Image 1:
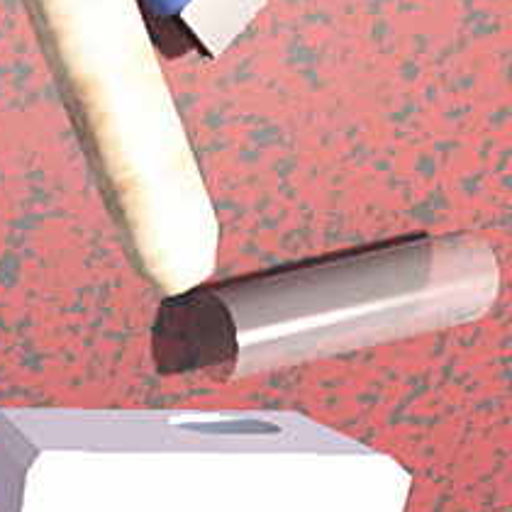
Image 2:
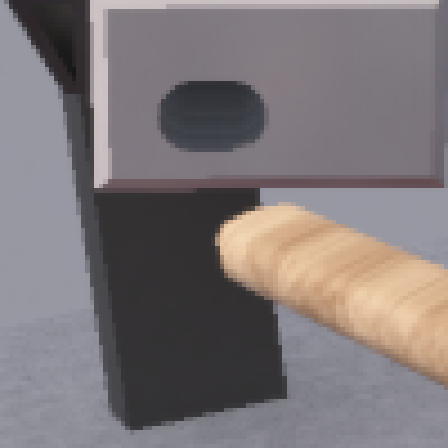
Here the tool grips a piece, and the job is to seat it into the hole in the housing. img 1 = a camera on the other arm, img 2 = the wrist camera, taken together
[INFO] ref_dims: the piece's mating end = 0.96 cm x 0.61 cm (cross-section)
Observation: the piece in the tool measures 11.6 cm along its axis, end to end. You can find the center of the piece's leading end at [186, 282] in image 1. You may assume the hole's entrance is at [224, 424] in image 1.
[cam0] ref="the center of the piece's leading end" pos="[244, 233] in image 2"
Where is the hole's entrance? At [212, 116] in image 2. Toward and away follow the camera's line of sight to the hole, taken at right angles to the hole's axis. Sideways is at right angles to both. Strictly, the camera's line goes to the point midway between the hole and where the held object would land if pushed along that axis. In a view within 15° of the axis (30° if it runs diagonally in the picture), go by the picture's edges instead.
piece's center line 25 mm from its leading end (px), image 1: [97, 53]
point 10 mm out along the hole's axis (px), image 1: [244, 327]
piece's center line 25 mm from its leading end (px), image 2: [398, 304]
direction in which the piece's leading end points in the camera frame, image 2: [-0.52, -0.21, 0.83]
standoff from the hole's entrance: 13.3 mm
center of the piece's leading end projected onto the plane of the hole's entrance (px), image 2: [242, 196]
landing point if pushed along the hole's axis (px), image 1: [164, 405]
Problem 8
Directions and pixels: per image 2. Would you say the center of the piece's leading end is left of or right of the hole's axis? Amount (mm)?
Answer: right, 3.0 mm
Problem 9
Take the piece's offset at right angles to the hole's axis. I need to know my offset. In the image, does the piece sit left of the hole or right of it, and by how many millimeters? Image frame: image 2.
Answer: Right of it, 3.0 mm
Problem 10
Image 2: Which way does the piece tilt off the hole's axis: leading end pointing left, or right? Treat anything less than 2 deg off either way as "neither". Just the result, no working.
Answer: left
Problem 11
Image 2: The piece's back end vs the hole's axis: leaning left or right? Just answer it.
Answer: right
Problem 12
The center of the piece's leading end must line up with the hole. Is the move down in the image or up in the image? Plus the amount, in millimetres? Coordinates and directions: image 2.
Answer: up, 8.2 mm
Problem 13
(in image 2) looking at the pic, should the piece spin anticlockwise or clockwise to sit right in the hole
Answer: clockwise
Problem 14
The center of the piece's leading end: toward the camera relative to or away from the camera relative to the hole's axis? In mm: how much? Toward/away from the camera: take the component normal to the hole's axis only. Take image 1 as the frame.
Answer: away, 6.2 mm
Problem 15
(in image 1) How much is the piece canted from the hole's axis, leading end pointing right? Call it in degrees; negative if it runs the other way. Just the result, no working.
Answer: 27
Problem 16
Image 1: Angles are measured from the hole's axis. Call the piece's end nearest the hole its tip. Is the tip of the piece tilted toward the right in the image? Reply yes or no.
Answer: yes
